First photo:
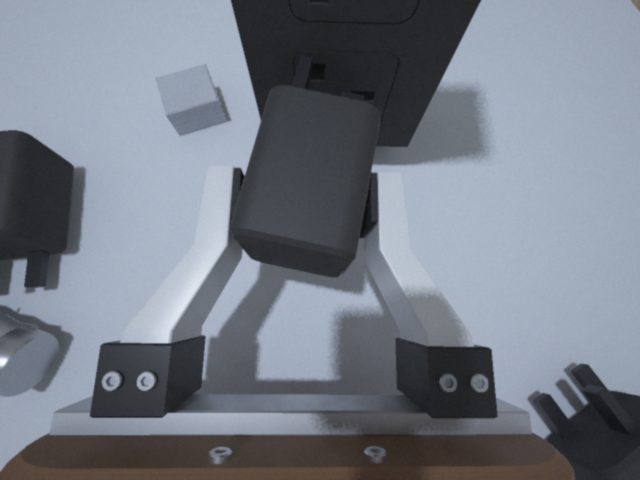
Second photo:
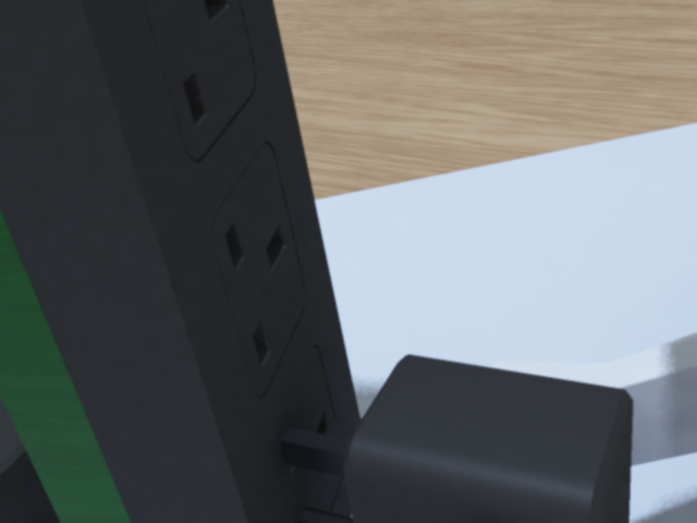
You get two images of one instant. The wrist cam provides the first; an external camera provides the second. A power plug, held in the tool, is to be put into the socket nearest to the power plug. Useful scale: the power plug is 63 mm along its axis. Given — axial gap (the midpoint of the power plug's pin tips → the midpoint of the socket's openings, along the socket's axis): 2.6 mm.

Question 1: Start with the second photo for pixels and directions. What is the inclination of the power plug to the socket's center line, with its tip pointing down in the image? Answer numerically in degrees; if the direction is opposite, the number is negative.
-8
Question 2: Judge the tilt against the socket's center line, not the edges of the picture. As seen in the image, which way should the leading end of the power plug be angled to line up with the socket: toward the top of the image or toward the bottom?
bottom
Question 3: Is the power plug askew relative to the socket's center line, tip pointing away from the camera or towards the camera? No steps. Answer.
away
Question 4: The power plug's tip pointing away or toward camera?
away
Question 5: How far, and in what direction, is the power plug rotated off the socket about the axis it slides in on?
2 degrees clockwise
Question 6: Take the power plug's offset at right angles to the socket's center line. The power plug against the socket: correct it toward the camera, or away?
away
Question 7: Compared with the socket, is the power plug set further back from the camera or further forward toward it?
Further forward
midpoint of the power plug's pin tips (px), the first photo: [332, 91]
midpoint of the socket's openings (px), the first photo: [342, 95]
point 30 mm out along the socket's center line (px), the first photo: [342, 167]
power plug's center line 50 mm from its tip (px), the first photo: [302, 220]
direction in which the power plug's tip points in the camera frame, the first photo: [0.20, -0.94, 0.26]
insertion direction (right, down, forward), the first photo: [0.02, -0.96, 0.28]
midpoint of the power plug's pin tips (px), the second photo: [314, 454]
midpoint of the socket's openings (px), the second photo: [312, 457]
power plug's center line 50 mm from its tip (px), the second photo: [546, 506]
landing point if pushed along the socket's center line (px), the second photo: [303, 453]
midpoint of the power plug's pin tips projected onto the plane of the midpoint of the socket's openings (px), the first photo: [332, 86]
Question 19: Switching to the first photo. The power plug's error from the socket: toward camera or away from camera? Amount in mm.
Toward camera, 5.3 mm.
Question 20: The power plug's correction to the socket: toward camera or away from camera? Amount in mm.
Away from camera, 5.3 mm.
